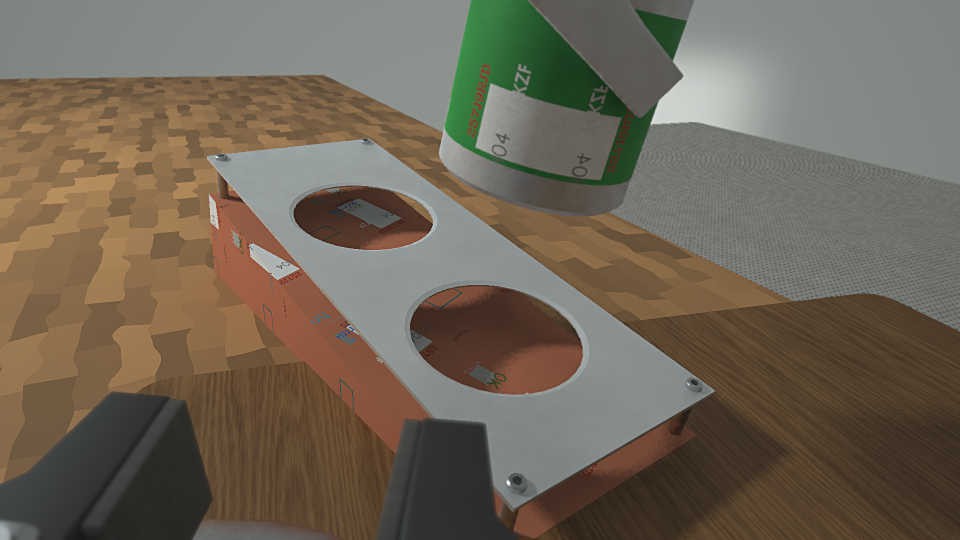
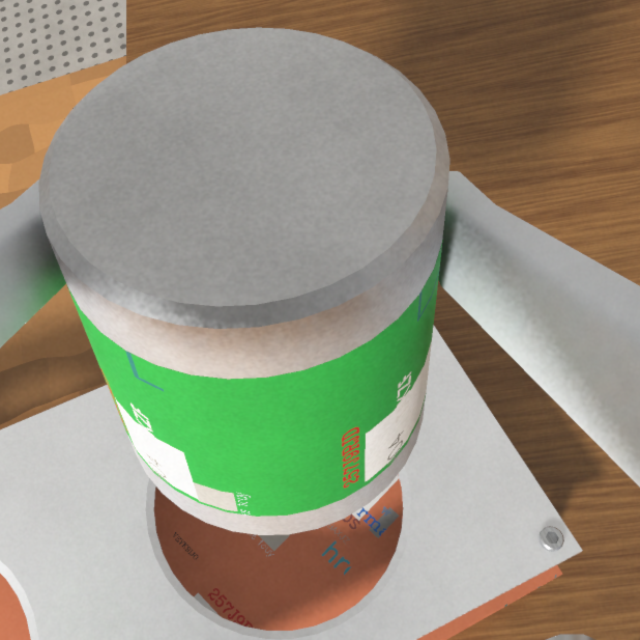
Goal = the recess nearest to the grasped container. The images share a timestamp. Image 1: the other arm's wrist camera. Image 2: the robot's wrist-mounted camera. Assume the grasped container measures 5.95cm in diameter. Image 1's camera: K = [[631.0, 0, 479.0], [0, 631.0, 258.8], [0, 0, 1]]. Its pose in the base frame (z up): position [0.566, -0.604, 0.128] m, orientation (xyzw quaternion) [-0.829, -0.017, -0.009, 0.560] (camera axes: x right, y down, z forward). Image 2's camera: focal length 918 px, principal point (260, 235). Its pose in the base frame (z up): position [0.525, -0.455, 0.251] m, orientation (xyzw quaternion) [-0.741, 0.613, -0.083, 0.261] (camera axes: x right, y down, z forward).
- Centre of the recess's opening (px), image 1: (497, 331)
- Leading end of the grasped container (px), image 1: (529, 178)
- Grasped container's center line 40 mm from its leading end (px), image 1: (566, 50)
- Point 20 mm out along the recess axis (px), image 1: (507, 286)
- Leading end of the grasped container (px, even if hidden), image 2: (274, 395)
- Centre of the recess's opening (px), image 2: (278, 497)
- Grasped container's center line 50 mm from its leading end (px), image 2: (252, 236)
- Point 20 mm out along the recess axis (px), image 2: (277, 469)
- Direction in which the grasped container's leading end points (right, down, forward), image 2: [0.08, 0.64, 0.76]
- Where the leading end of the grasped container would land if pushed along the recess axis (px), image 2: (278, 496)
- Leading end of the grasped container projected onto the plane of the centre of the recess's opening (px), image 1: (498, 331)
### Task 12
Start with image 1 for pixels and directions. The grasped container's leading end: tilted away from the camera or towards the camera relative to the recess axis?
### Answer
Towards
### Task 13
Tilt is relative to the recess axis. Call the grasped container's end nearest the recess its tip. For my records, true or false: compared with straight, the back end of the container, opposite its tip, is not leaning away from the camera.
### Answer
False
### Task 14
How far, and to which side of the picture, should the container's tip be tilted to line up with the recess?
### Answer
4° to the right
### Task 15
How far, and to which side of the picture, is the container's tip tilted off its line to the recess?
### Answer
4° to the left
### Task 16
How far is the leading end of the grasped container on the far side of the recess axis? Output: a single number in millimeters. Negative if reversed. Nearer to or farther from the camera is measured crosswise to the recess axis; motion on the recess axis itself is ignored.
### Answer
+0.1
